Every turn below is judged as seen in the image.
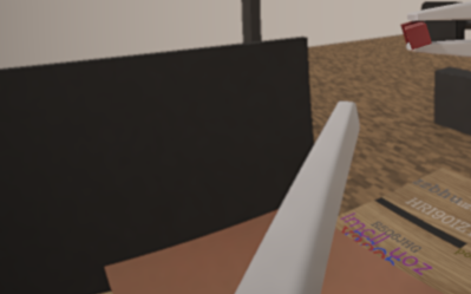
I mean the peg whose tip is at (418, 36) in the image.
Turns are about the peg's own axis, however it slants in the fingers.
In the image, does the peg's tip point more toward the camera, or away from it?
Toward

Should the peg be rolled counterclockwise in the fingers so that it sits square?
No
